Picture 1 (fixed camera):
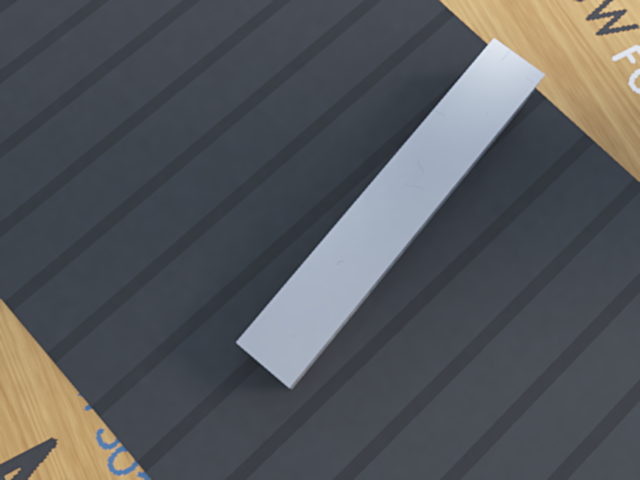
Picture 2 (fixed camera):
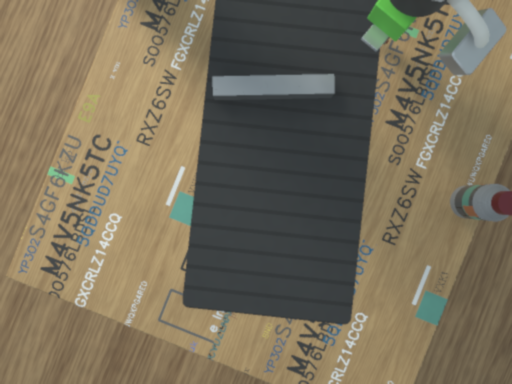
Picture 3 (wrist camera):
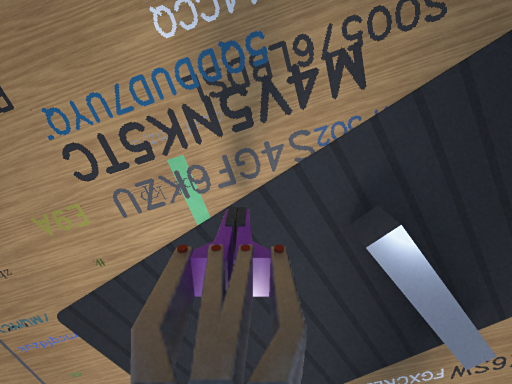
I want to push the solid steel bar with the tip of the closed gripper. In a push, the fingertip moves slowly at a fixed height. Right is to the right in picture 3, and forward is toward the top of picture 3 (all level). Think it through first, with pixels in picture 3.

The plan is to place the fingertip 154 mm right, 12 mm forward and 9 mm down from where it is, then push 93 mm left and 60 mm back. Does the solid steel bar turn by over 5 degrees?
Center of mass: (424, 292)
Path: (467, 200) to (320, 274)
Looking along the push, its line passes 60 mm right of the center of mass.
Pushing on the right turns it counterclockwise.
Answer: Yes
